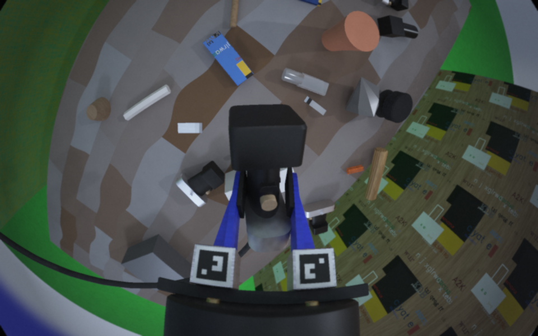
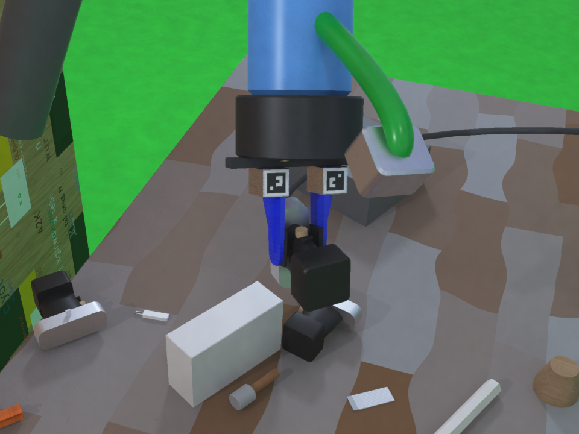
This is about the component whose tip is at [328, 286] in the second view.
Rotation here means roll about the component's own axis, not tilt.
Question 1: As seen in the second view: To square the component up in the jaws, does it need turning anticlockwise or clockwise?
clockwise
